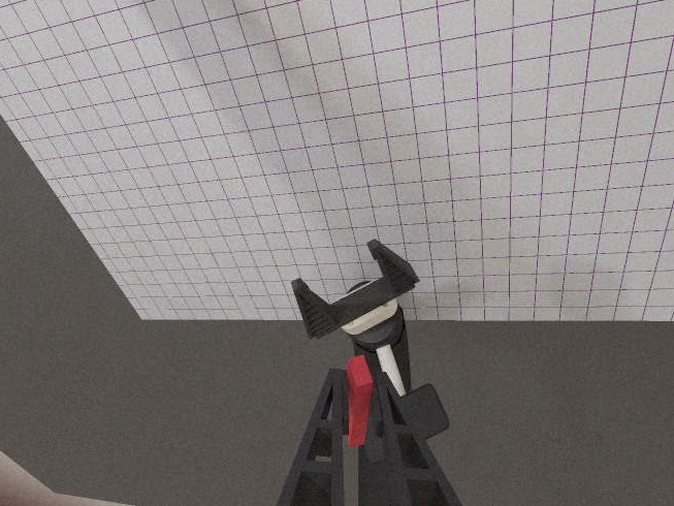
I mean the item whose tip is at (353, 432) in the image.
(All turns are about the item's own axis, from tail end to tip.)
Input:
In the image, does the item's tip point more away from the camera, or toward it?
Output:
away
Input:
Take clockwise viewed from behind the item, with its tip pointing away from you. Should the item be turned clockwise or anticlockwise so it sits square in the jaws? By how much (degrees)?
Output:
clockwise, 17°
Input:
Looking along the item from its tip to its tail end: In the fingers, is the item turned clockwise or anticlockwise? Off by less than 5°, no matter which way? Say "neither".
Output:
clockwise
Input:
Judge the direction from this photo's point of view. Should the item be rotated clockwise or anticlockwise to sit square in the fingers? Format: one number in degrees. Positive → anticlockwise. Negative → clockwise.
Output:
-17
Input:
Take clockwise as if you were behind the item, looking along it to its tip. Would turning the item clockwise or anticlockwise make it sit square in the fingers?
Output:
clockwise
